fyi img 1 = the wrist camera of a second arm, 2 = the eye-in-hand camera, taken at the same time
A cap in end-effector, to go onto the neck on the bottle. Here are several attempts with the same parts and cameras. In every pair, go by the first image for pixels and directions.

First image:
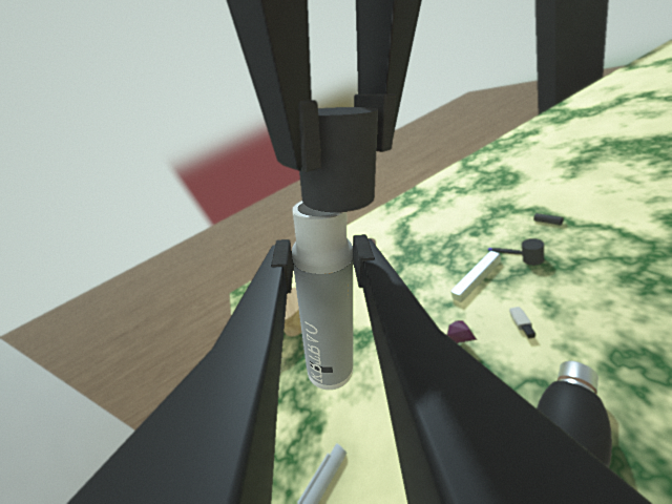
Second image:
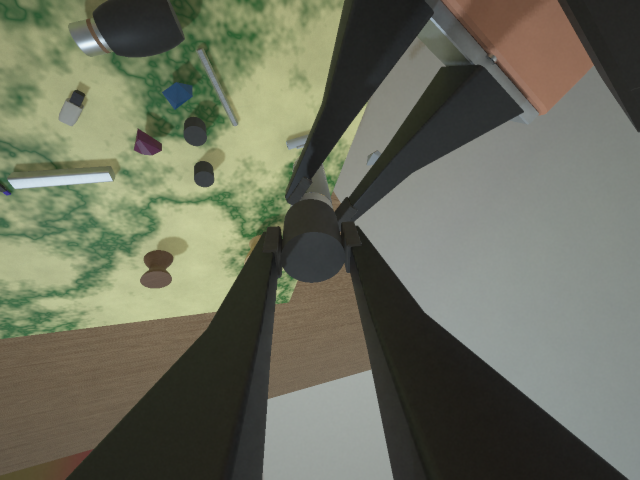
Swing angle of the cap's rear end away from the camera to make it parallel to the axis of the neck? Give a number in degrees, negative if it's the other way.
0
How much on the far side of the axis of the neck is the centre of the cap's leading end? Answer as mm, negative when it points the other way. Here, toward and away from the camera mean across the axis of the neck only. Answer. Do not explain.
-6.4
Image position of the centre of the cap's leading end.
(338, 198)
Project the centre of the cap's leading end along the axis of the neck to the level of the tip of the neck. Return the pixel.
(338, 213)
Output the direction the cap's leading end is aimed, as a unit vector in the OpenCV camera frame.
[0.03, 0.87, 0.50]

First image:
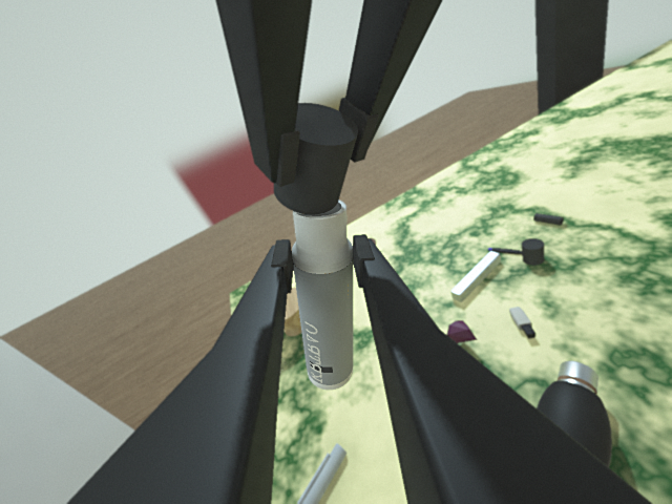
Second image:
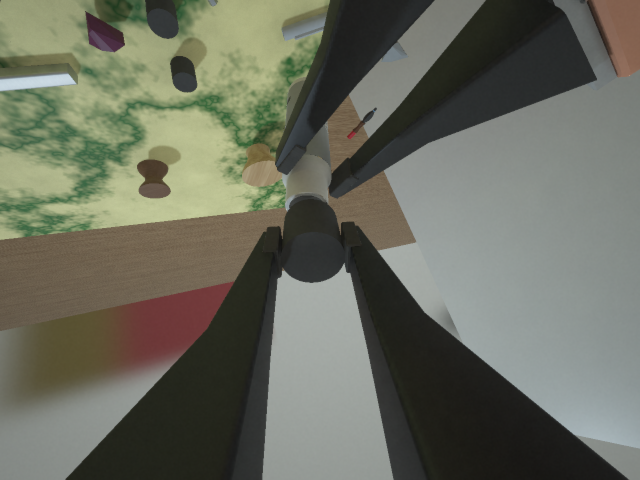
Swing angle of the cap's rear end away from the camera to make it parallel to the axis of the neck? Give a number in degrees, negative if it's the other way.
21
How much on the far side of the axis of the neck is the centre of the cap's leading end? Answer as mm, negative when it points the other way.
3.4
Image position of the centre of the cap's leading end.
(306, 191)
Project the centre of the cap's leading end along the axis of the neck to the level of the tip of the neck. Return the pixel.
(308, 204)
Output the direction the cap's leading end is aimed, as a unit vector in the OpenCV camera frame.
[-0.20, 0.64, 0.74]

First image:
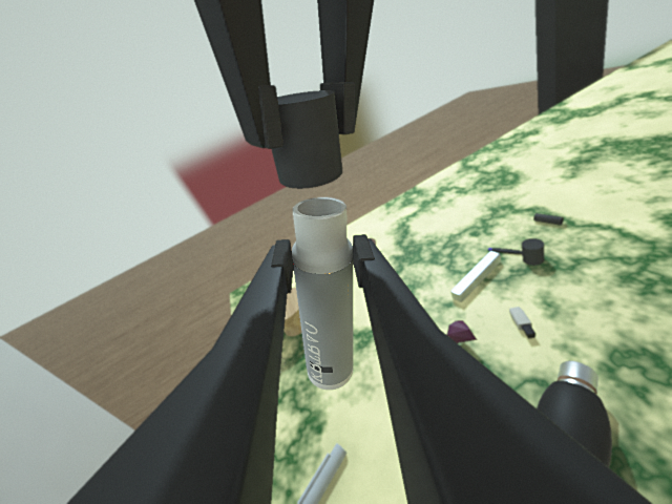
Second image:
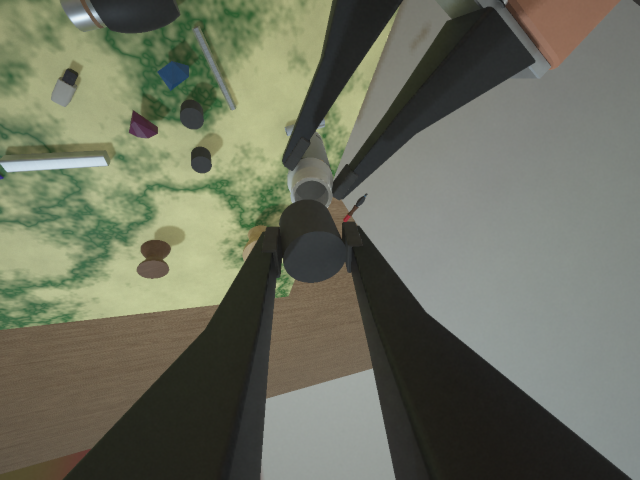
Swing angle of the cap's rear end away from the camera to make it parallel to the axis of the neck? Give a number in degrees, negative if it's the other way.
4
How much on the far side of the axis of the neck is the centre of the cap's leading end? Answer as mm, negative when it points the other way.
8.8
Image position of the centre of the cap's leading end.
(311, 175)
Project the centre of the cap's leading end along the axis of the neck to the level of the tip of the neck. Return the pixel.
(313, 198)
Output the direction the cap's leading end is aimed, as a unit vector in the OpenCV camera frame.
[0.12, 0.82, 0.56]

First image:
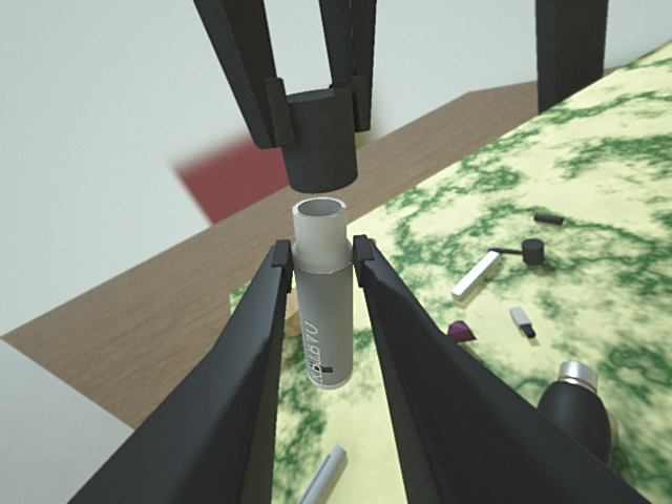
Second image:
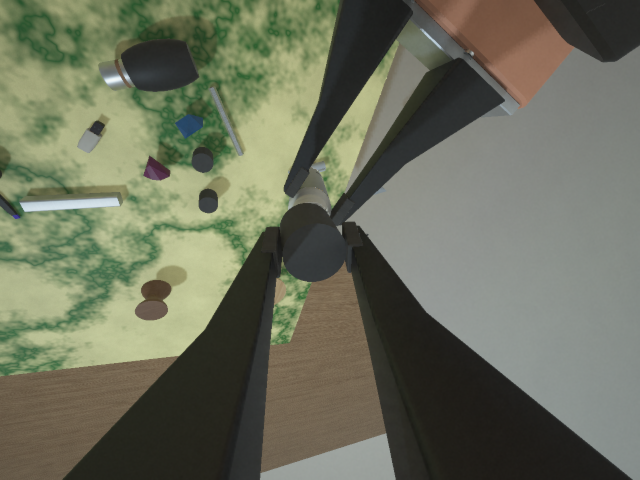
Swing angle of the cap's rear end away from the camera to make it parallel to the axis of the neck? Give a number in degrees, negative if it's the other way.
4
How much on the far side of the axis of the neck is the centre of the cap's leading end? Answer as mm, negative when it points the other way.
1.1
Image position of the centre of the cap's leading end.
(323, 179)
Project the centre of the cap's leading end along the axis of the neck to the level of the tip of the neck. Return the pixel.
(325, 205)
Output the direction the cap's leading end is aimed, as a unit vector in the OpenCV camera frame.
[0.13, 0.82, 0.56]
